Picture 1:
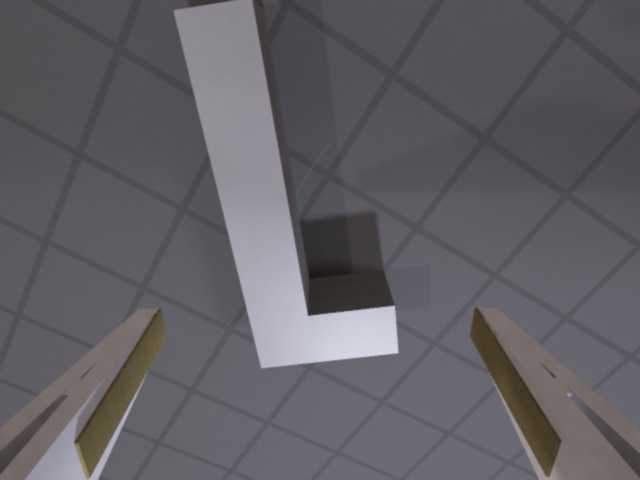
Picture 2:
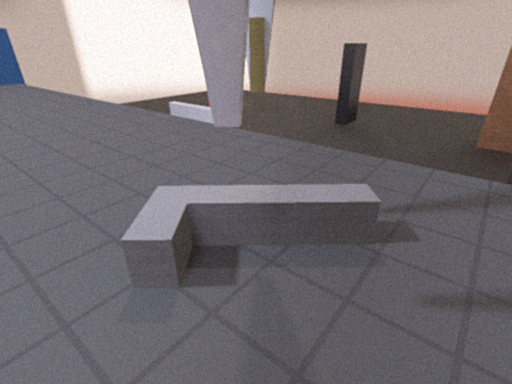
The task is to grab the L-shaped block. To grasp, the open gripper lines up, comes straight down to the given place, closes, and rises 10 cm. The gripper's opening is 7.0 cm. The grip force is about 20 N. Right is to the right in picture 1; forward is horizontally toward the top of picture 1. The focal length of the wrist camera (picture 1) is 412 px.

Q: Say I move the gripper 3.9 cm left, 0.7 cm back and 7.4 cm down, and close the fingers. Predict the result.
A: It's held firmly, and lifts cleanly.

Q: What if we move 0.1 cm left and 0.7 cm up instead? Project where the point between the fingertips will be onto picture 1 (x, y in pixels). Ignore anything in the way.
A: [315, 342]

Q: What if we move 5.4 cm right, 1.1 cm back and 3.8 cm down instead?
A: [485, 282]
